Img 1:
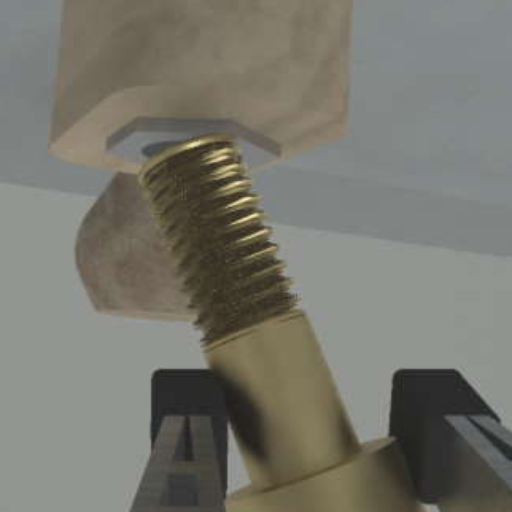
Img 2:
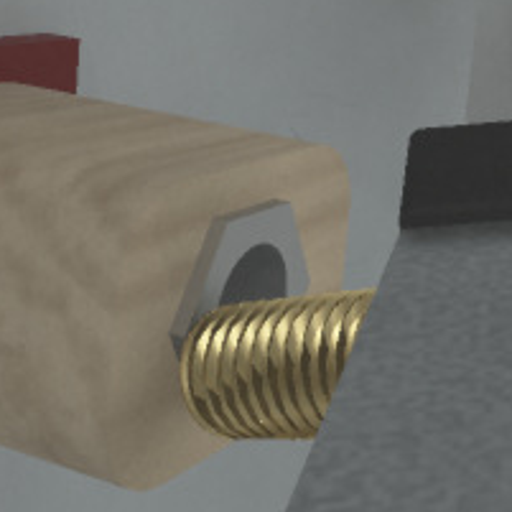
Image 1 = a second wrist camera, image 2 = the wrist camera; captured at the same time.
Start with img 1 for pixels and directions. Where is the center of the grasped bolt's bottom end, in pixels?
[185, 157]
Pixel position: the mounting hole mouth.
[191, 154]
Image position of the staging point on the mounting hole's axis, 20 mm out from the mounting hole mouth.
[183, 278]
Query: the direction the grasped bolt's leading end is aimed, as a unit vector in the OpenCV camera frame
[-0.34, -0.91, 0.24]
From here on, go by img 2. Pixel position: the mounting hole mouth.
[252, 307]
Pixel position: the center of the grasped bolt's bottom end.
[229, 371]
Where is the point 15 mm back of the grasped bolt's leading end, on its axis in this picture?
[318, 366]
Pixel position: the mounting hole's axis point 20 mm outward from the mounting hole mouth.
[395, 345]
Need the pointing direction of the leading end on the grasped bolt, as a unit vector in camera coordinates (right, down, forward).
[-0.76, 0.16, 0.62]
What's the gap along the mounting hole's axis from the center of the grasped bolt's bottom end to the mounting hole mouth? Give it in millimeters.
3.1 mm
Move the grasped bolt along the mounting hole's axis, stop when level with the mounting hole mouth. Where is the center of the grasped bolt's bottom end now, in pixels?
[207, 365]
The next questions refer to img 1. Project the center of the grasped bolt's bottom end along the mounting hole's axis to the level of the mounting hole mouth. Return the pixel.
[187, 136]
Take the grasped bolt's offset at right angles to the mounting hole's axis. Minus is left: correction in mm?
0.9 mm
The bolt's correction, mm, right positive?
0.9 mm
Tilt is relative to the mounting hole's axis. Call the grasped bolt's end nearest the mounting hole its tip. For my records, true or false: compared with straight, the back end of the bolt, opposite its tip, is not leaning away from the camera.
True
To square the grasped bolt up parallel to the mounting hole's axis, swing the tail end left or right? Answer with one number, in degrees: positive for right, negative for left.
-24
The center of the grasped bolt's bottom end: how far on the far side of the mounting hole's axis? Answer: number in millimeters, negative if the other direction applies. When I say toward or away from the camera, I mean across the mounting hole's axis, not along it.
-10.3
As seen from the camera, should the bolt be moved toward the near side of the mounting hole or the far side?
far
